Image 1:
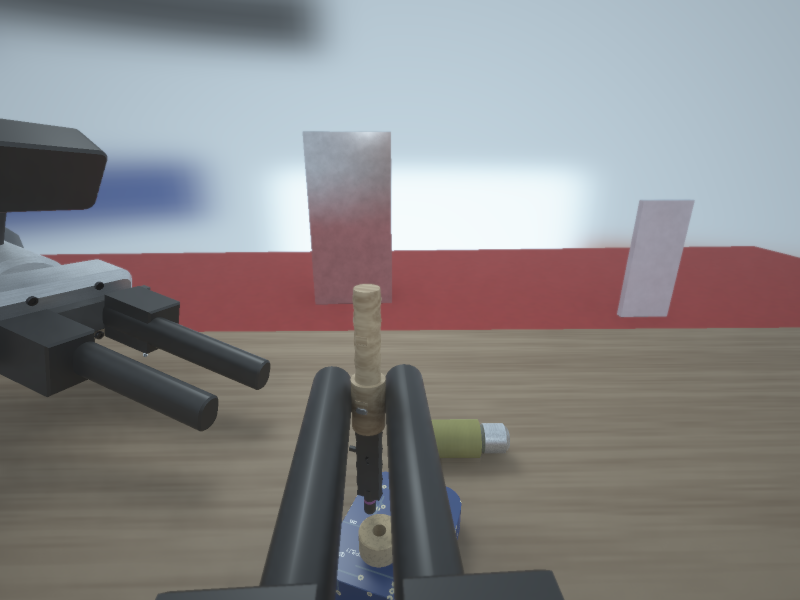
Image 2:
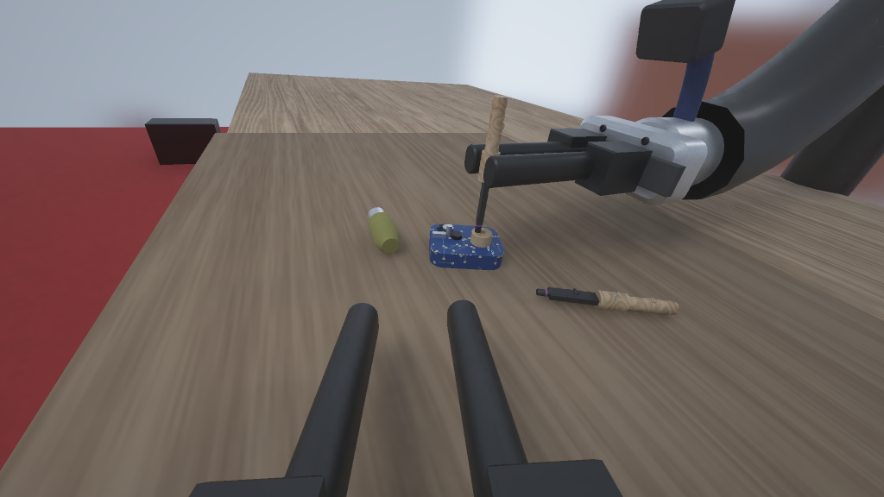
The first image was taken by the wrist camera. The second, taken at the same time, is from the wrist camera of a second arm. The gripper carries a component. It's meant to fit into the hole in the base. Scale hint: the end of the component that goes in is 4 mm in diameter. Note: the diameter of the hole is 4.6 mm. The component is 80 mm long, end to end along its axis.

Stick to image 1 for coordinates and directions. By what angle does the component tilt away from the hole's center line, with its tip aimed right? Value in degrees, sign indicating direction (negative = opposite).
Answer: -1

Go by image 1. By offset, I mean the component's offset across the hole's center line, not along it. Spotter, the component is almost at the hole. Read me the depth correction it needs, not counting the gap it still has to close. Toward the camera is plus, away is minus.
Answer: +6.0 mm

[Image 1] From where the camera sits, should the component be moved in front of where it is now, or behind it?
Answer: in front
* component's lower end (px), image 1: (370, 509)
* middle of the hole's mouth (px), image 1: (379, 530)
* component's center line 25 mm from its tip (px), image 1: (369, 450)
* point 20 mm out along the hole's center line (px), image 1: (378, 483)
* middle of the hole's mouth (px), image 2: (482, 231)
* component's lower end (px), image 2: (477, 231)
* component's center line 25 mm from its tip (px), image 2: (483, 195)
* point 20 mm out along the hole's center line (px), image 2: (487, 204)
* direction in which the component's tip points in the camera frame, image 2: [-0.08, 0.85, 0.53]
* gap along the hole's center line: 2.8 mm
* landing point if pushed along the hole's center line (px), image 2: (477, 235)
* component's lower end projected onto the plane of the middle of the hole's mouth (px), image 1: (370, 516)

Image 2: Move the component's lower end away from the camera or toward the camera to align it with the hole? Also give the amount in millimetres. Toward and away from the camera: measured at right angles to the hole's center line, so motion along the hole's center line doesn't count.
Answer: 5.9 mm away
